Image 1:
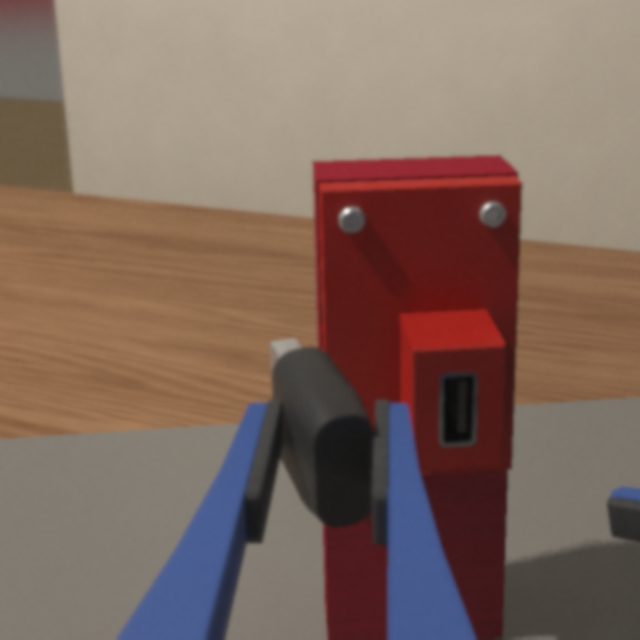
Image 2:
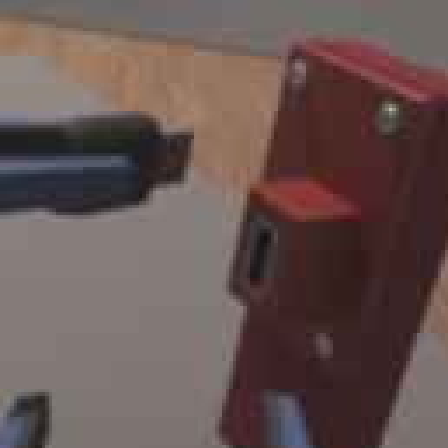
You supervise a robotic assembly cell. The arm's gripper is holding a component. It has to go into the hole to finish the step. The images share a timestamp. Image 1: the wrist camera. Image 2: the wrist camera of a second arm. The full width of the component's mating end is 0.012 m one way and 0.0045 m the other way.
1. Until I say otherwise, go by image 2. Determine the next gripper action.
Tilt the component's rear end 4 degrees toward the top of the picture and 13 degrees to the far side, pivoting on its tip. Shift the component 22.1 mm toward the bottom of the picture and 21.8 mm to the near side. Then push it straight in.
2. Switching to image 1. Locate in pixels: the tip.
[284, 373]
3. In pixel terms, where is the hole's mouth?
[458, 409]
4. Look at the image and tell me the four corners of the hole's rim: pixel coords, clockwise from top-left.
[443, 377], [473, 375], [472, 441], [442, 443]
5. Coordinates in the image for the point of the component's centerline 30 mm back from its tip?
[337, 459]
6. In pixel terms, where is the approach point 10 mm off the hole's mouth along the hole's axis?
[470, 440]
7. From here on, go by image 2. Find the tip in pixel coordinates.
[183, 153]
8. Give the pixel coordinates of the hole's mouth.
[260, 257]
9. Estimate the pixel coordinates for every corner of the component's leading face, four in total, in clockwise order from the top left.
[181, 123], [196, 130], [184, 183], [170, 175]
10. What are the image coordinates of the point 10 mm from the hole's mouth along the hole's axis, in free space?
[216, 263]
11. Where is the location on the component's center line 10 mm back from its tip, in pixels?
[148, 158]
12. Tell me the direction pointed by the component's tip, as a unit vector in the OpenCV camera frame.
[0.68, -0.15, 0.72]
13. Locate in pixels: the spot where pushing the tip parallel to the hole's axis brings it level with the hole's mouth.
[186, 153]
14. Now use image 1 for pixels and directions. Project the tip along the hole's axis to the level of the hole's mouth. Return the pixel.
[284, 370]
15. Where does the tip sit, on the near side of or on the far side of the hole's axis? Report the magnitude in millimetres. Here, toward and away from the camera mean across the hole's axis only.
Near side, 14.6 mm
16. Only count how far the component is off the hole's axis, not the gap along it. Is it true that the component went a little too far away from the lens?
No
